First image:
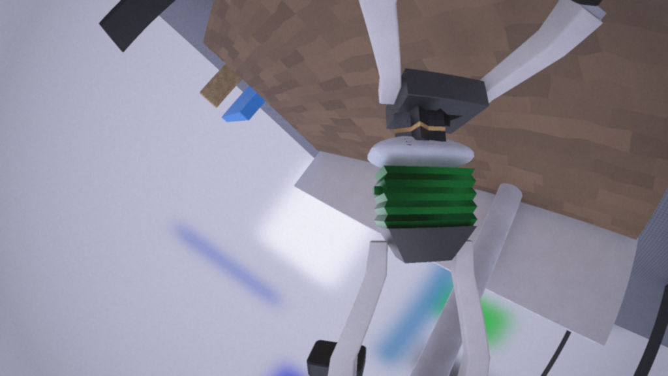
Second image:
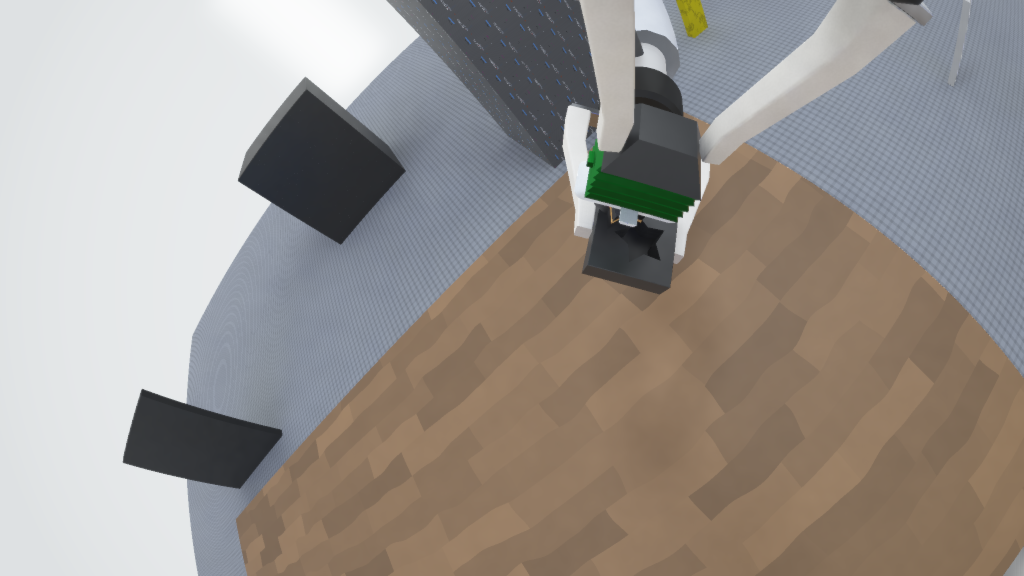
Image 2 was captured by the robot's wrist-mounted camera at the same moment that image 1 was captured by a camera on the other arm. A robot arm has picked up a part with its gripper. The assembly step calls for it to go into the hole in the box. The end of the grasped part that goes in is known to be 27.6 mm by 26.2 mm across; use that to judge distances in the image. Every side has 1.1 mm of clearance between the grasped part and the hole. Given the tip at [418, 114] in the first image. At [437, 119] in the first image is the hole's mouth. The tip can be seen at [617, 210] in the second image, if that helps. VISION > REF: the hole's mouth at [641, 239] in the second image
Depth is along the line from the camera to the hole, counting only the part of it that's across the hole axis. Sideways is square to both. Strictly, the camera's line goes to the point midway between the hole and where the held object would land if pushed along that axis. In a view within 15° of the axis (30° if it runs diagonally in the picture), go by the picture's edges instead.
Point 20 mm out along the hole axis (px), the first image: [440, 149]
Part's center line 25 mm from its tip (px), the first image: [421, 157]
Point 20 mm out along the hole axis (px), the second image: [653, 225]
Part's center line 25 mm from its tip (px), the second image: [630, 190]
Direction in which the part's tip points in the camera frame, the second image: [-0.03, 0.24, 0.97]
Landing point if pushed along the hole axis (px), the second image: [615, 213]
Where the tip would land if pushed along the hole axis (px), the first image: [417, 109]
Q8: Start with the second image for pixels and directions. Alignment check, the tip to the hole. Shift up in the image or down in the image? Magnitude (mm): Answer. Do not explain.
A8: 16 mm down
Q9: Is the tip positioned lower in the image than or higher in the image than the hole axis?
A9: Higher
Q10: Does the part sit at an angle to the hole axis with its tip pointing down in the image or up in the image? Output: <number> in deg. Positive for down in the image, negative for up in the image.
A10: -1
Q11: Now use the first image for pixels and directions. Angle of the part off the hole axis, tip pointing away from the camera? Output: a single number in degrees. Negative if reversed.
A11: -1
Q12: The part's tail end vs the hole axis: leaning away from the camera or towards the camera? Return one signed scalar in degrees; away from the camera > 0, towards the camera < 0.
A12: 1
